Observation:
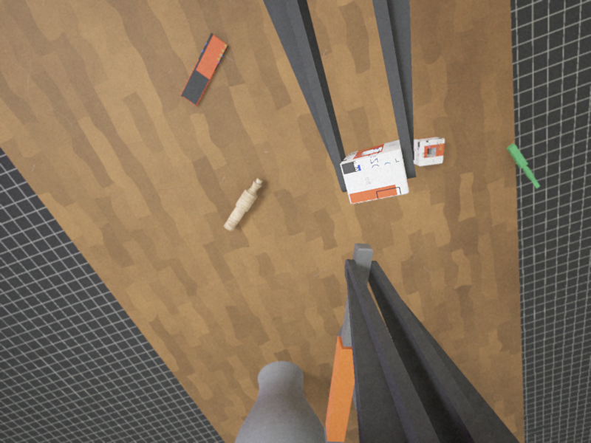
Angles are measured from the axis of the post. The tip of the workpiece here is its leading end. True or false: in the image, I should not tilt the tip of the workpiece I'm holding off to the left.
False
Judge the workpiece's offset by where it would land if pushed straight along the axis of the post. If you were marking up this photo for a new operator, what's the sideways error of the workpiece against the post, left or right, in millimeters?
Right, 3.6 mm
